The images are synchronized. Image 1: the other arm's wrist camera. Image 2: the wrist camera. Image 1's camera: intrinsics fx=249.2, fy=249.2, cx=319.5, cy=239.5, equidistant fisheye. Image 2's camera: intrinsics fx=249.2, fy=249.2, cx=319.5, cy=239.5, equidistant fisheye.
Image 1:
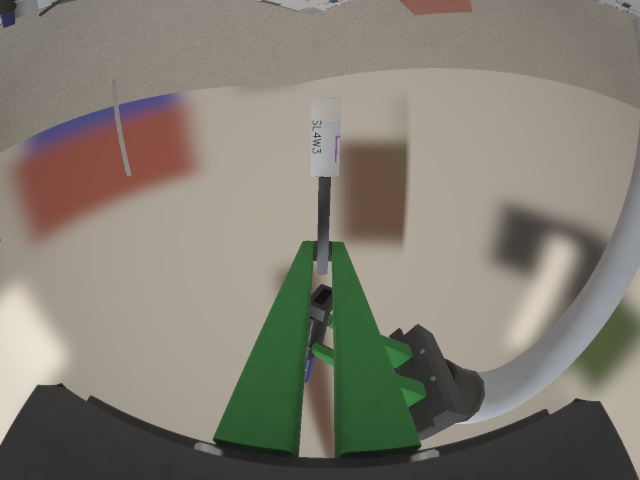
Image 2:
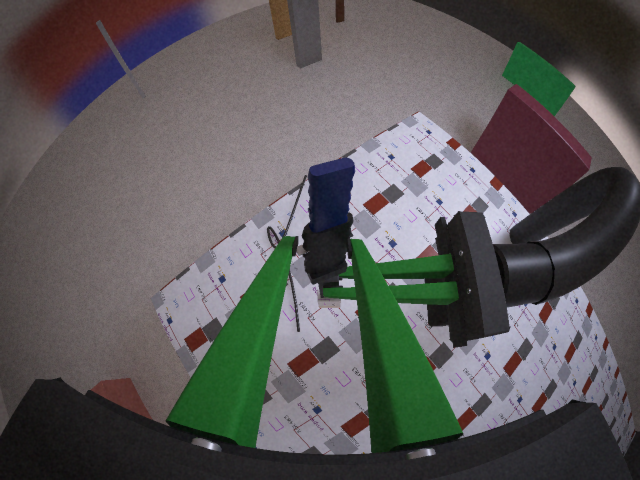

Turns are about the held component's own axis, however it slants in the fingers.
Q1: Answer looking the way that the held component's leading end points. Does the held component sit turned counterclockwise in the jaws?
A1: yes

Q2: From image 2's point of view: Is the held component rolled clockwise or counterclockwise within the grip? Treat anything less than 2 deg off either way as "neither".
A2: counterclockwise

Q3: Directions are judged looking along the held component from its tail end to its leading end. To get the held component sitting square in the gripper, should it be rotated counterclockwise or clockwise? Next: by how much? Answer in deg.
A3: 26 deg clockwise

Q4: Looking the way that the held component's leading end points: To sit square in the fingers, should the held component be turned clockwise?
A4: yes

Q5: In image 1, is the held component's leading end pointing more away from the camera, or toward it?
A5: toward
